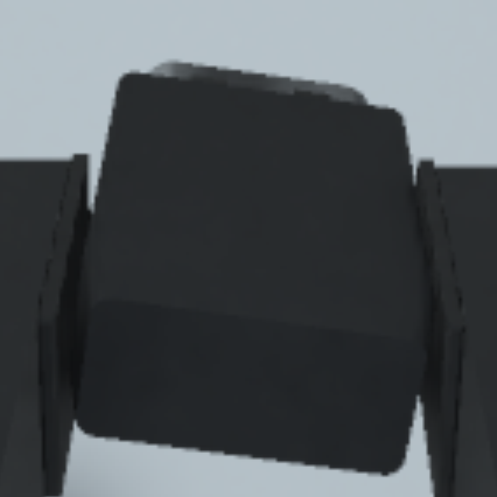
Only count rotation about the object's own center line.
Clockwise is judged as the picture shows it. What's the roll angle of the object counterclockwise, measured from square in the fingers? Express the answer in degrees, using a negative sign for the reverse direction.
-8
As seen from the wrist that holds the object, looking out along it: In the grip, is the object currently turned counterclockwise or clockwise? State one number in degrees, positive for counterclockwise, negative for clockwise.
-8
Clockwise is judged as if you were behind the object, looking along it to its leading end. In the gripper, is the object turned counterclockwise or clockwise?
Clockwise
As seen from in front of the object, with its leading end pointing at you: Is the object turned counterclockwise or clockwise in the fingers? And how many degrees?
Counterclockwise, 8°
